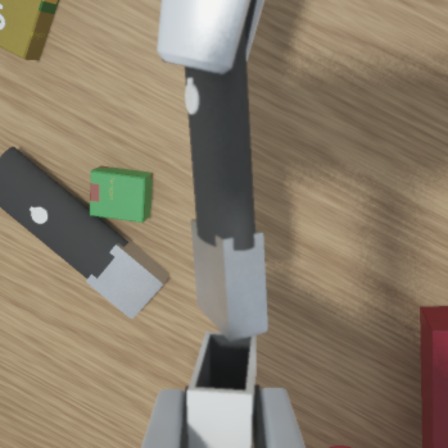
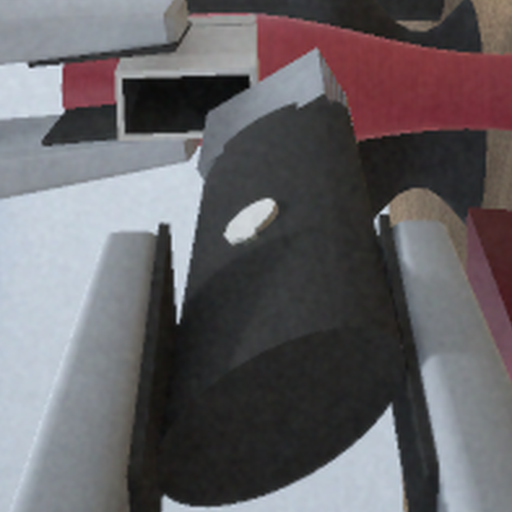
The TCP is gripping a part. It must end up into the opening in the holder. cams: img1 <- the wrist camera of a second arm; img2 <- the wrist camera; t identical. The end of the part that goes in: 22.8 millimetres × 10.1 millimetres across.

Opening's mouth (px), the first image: (226, 359)
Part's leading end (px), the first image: (230, 319)
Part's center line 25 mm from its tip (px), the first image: (224, 226)
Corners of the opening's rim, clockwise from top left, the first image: (210, 334), (251, 336), (245, 390), (194, 387)
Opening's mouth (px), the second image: (187, 104)
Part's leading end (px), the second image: (277, 102)
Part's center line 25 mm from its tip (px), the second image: (277, 158)
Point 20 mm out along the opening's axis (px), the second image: (178, 155)
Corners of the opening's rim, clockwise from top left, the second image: (121, 78), (249, 73), (251, 130), (124, 134)
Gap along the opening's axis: 0.002 m
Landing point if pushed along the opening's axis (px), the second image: (276, 98)
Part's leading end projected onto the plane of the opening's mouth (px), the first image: (230, 326)
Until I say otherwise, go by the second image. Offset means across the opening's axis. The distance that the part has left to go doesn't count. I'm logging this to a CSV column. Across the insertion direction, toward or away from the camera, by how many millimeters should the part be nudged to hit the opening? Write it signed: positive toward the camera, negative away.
-2
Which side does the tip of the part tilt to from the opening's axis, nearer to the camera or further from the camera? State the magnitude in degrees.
Further, 4 deg
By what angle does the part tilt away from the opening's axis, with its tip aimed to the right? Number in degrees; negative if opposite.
1
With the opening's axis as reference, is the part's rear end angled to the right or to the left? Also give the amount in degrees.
Left, 1 deg
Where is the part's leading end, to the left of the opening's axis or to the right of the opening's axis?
Right
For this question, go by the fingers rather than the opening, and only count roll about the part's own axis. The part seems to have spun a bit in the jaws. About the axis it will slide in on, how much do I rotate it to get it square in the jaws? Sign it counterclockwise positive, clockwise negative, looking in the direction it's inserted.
-29°
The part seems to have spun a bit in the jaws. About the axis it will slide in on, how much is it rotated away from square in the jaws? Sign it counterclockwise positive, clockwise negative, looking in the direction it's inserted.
29°
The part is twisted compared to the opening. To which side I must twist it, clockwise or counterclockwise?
Clockwise
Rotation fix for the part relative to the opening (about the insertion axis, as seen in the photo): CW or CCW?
CW
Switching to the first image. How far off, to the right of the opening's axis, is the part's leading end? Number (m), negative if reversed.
0.001
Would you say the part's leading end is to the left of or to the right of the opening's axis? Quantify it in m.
Right, 0.001 m
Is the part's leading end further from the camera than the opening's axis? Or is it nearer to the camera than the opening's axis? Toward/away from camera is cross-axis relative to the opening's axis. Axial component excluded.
Further
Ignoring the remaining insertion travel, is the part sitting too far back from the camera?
Yes.
